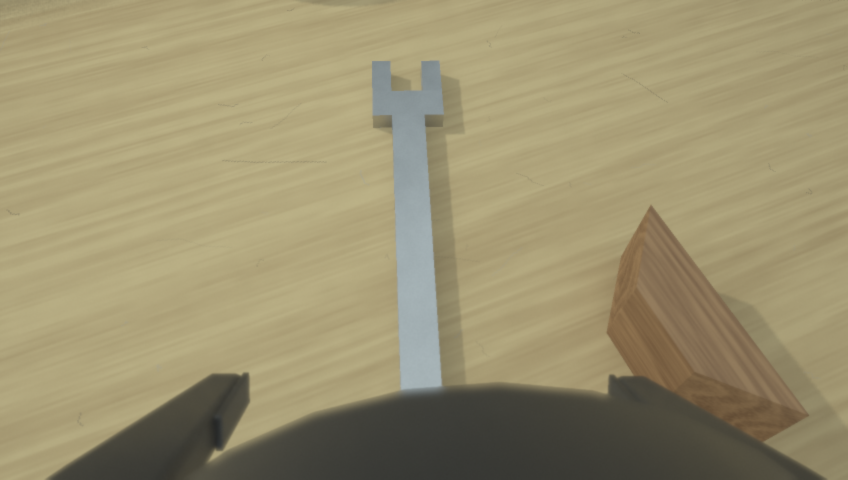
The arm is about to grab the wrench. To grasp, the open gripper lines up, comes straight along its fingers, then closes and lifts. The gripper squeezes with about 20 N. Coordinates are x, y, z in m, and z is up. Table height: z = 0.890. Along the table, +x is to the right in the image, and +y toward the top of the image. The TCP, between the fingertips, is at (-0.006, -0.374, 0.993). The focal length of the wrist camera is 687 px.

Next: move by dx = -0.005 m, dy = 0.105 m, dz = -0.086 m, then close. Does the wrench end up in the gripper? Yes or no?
No

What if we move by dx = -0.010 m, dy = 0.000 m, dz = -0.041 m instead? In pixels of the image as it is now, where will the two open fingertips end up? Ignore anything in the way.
(241, 436) and (533, 437)

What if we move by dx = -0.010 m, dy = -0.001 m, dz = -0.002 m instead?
(203, 392) and (560, 394)

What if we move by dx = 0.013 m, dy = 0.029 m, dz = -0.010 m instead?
(322, 291) and (632, 294)

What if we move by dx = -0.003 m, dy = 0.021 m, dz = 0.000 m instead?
(249, 300) and (583, 304)

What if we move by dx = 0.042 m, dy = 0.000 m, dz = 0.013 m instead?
(444, 368) and (821, 370)

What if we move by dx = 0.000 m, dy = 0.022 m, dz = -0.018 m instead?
(272, 328) and (576, 330)

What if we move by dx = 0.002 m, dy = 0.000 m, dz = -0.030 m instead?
(276, 425) and (583, 426)

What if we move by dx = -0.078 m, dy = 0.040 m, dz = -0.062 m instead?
(58, 326) and (305, 329)
